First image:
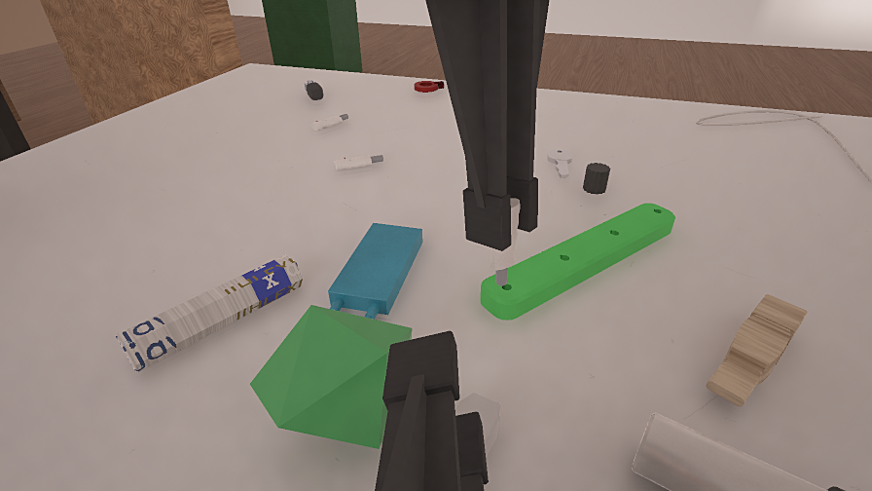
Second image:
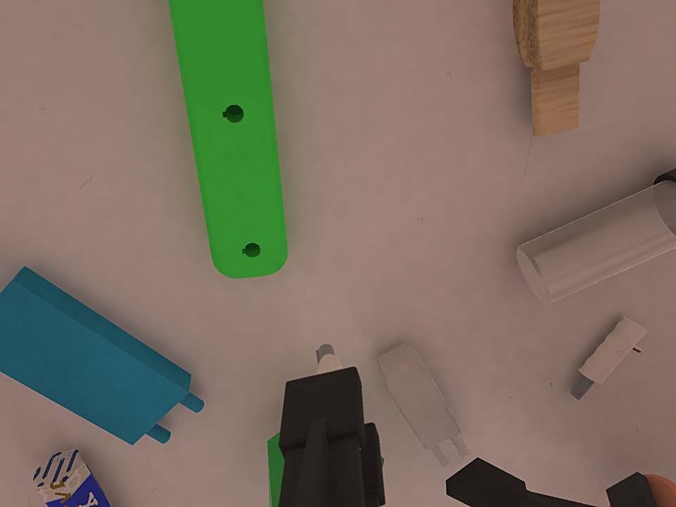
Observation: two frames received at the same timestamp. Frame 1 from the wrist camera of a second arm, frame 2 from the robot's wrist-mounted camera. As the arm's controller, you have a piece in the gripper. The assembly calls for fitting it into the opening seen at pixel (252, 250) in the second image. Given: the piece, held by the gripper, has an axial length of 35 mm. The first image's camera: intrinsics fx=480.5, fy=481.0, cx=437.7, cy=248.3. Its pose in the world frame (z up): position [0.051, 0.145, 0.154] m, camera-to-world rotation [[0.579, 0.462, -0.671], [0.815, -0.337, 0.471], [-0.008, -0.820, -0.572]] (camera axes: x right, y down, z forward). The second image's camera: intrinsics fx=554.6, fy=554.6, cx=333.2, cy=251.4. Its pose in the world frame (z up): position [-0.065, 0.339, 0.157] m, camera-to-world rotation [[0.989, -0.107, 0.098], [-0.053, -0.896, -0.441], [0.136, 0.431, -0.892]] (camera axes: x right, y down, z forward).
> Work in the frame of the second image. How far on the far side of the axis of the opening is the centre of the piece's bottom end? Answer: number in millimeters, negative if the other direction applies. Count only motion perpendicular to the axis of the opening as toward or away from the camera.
20.9
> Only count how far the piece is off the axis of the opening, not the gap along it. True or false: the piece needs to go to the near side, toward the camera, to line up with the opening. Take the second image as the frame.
True
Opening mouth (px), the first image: x=506, y=286
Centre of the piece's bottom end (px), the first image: x=501, y=282
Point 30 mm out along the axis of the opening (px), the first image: x=511, y=232
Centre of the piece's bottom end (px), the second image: x=325, y=349
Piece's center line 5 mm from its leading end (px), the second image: x=328, y=361
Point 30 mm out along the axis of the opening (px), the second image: x=253, y=303
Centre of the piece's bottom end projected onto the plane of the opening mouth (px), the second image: x=316, y=304
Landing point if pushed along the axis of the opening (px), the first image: x=497, y=326
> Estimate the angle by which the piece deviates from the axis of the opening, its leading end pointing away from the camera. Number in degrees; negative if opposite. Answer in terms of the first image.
0.4
